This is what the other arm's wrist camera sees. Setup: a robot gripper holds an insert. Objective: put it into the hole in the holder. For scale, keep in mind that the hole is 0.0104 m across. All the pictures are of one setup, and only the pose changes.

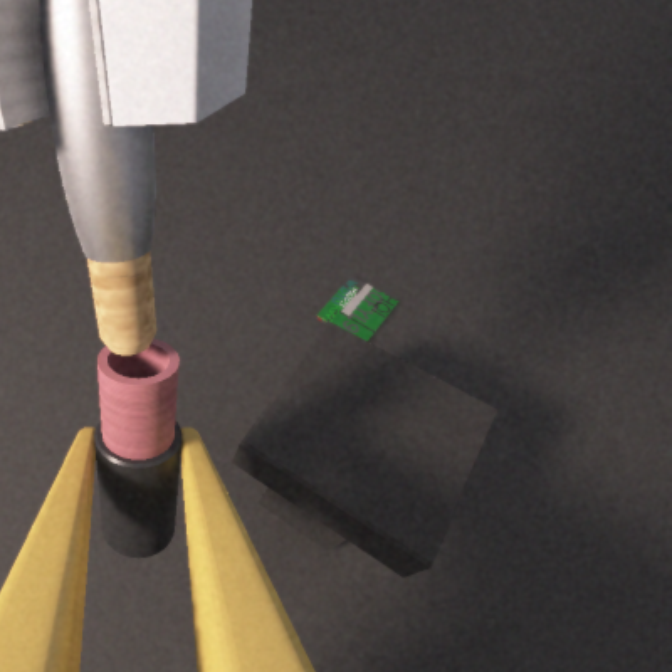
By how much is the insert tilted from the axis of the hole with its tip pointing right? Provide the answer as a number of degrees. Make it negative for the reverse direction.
+5.4
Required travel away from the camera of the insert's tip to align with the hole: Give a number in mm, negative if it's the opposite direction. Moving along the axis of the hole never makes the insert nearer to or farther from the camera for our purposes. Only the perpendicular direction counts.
-1.3

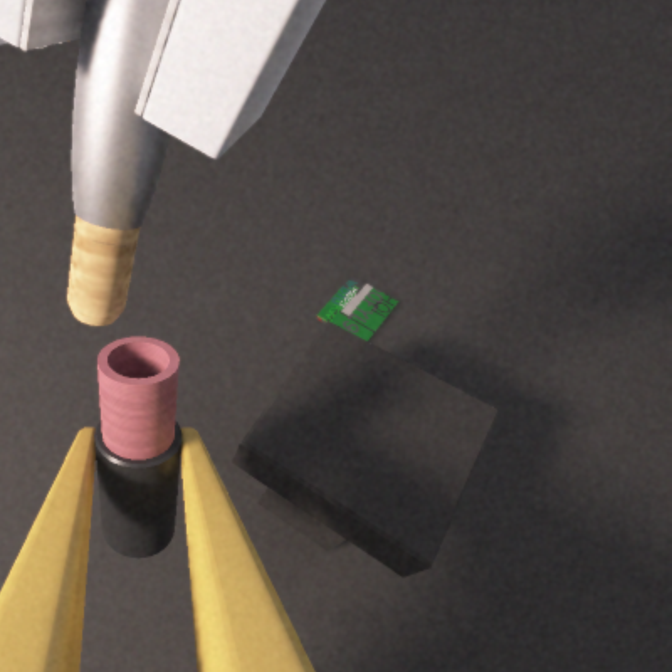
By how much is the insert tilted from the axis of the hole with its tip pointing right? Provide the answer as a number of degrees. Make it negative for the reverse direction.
-10.6
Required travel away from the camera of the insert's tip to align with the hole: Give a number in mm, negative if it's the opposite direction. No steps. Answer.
-3.6

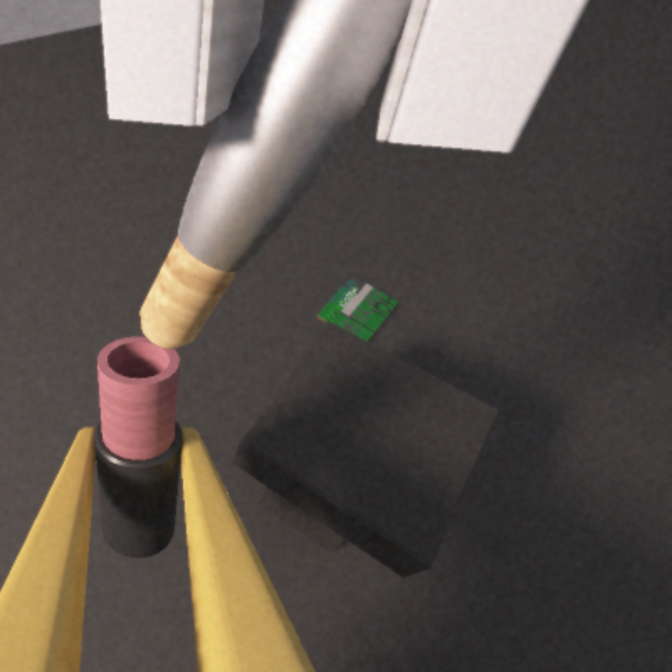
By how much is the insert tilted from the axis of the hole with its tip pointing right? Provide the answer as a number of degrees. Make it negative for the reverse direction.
-21.6
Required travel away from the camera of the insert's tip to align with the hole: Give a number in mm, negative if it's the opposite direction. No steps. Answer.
+1.8

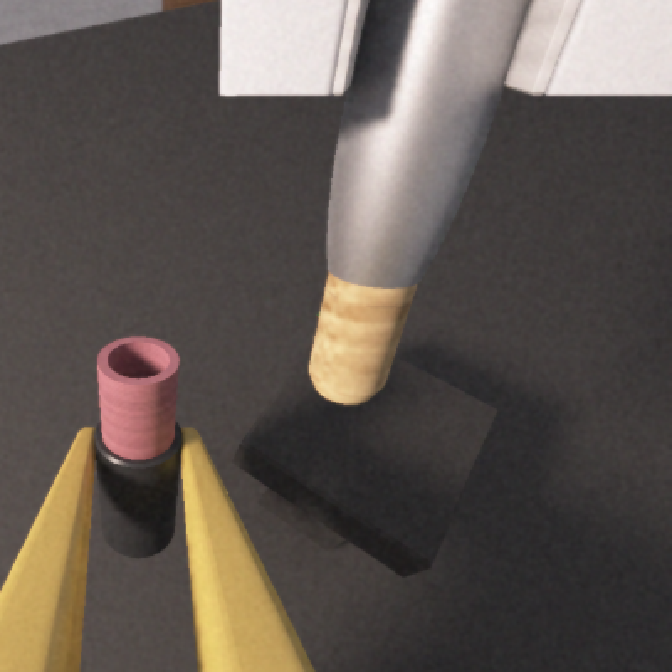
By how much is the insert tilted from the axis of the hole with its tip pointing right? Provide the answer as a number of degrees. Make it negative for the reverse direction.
+2.5
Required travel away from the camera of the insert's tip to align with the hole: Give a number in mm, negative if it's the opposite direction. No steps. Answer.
+9.5

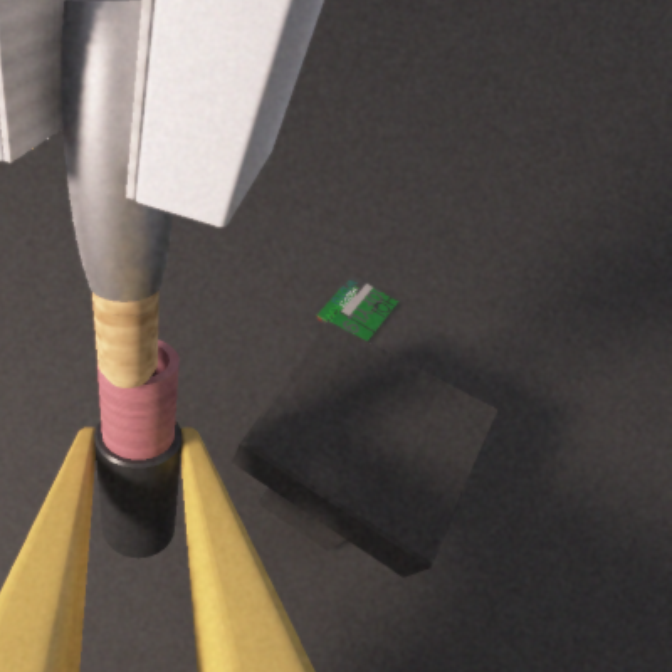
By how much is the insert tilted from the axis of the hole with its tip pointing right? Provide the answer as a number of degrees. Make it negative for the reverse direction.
+0.8
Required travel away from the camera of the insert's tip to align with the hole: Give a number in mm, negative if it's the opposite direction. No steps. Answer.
+4.3

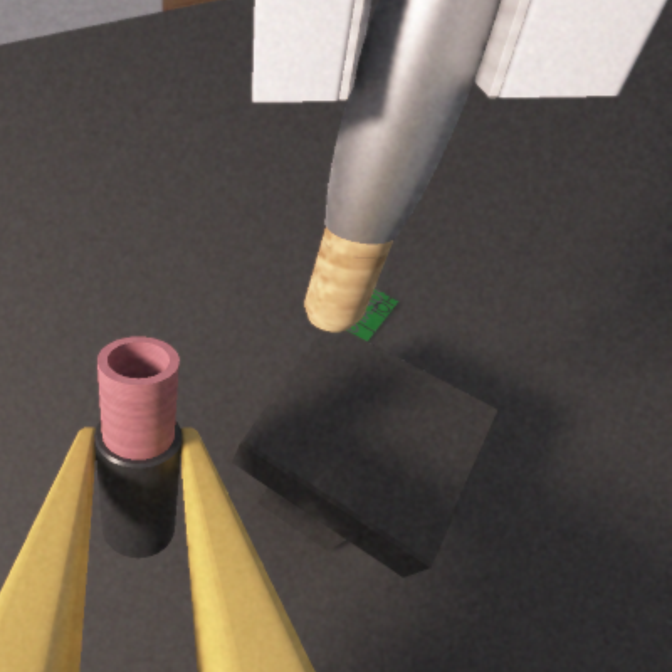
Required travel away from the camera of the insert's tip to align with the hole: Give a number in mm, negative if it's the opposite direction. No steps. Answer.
-11.3

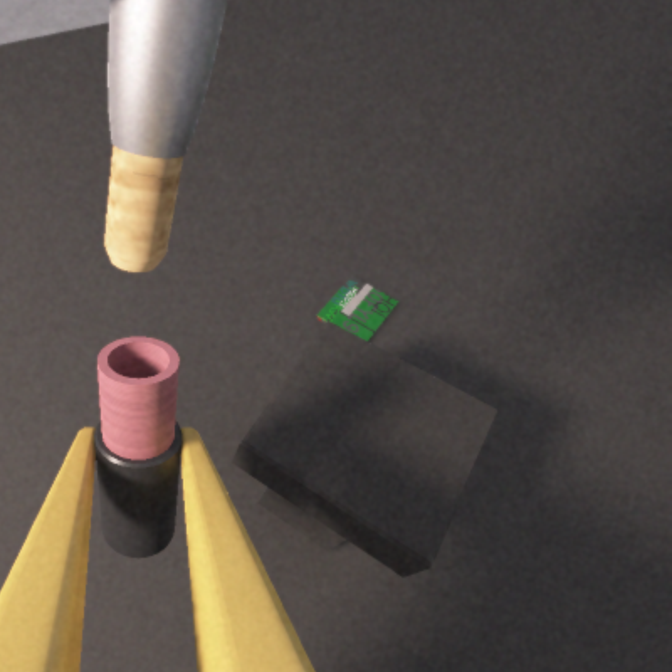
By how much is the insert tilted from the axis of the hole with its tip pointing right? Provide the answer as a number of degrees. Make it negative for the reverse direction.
-7.4
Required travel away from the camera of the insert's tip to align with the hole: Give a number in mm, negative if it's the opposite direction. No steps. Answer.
-3.5

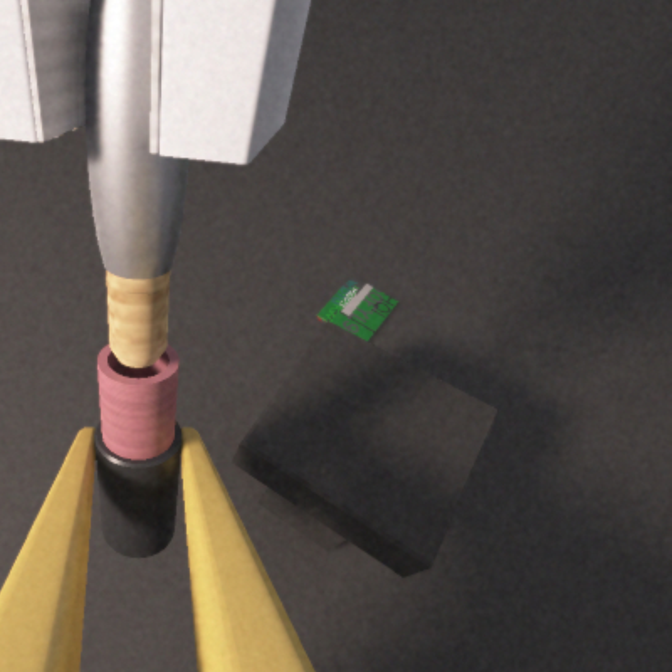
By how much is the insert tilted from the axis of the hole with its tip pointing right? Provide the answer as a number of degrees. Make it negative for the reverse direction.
0.0
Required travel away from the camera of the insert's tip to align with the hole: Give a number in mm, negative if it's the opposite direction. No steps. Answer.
0.0
